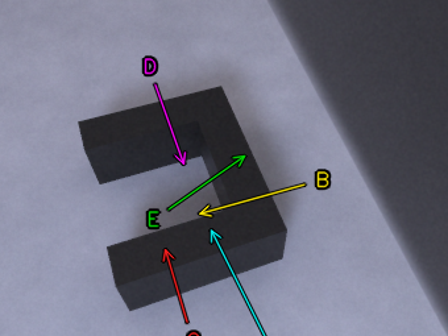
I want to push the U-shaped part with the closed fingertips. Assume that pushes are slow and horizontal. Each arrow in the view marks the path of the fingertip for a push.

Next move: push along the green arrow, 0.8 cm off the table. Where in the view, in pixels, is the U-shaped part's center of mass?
(193, 185)

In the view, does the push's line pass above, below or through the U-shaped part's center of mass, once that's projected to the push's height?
Through it

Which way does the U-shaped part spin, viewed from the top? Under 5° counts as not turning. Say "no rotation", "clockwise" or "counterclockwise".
no rotation
